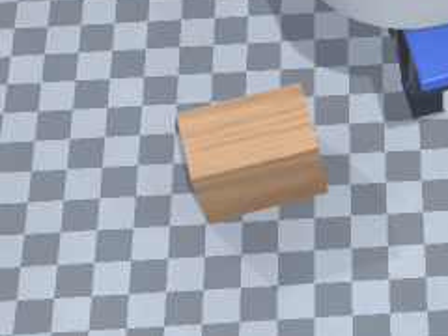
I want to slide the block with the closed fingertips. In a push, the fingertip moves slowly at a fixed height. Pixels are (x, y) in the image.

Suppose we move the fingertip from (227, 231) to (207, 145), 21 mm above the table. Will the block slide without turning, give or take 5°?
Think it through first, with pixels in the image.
In the image, it goes mostly up.
The center of mass is at (253, 153).
The push's line passes left of the center of mass.
Pushing up, left of the center of mass, turns it clockwise.
Answer: No.
